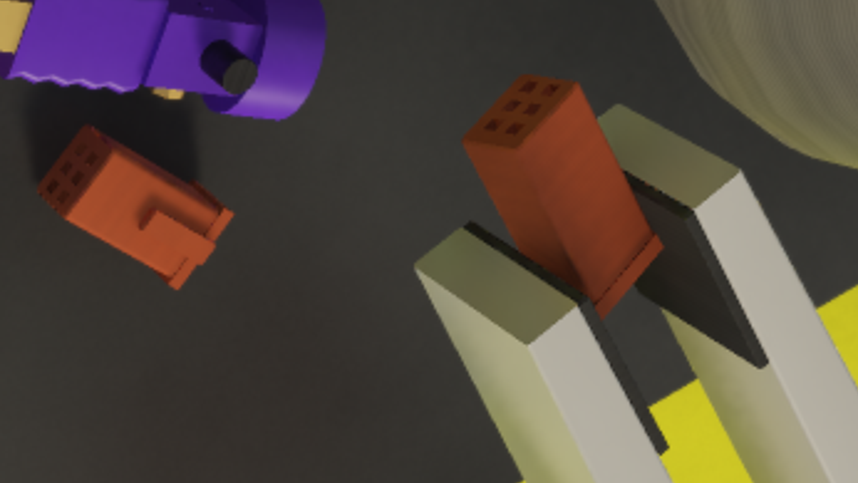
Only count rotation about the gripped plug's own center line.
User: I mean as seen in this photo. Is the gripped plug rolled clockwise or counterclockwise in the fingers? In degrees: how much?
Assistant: 16 deg counterclockwise
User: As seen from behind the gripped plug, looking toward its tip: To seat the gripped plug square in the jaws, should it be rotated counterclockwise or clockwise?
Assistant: counterclockwise
